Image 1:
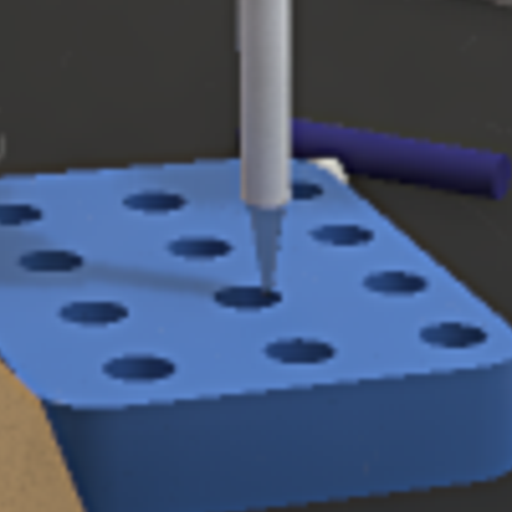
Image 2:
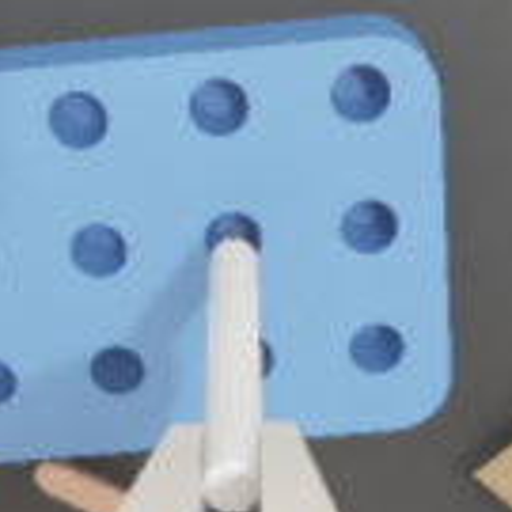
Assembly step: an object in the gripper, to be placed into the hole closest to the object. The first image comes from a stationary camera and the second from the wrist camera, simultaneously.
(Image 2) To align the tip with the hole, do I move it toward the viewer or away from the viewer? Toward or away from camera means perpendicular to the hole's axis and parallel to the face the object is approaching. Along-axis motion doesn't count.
Away
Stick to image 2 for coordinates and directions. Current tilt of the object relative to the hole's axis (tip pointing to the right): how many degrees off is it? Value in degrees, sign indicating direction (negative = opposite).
-1
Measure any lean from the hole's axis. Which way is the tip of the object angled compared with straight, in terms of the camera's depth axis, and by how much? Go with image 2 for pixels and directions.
Toward the camera, 2°
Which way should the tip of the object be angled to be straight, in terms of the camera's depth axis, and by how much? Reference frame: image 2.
Away from the camera, 2°
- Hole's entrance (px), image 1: [247, 297]
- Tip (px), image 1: [267, 295]
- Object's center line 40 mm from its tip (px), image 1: [264, 75]
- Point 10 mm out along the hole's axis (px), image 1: [248, 242]
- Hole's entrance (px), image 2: [233, 239]
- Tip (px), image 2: [234, 222]
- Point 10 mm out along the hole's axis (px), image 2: [232, 258]
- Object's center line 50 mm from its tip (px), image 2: [233, 342]
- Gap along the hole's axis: 0.2 mm
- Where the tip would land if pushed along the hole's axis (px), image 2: [234, 222]
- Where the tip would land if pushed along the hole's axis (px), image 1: [267, 296]
